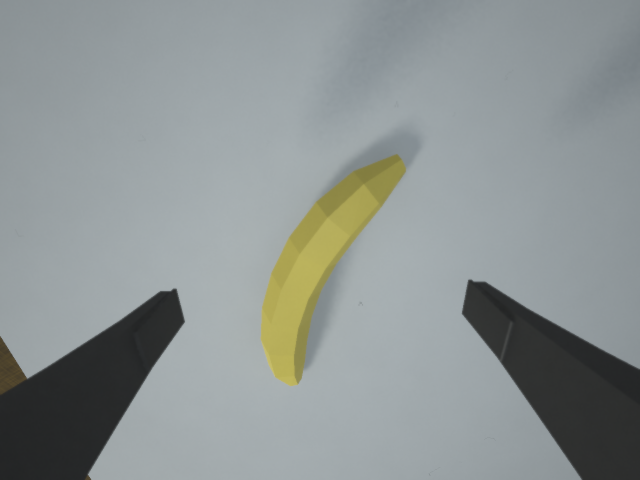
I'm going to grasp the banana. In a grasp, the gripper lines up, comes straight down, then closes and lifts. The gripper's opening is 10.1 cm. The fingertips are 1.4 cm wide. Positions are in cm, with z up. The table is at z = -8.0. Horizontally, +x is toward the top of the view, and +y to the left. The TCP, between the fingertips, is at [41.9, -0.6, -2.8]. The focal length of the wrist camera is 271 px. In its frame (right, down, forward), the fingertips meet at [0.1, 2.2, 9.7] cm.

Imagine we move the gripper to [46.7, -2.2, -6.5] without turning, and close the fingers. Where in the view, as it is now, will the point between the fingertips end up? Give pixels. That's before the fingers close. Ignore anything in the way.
[361, 153]

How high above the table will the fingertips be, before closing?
1.5 cm

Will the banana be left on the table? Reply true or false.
true
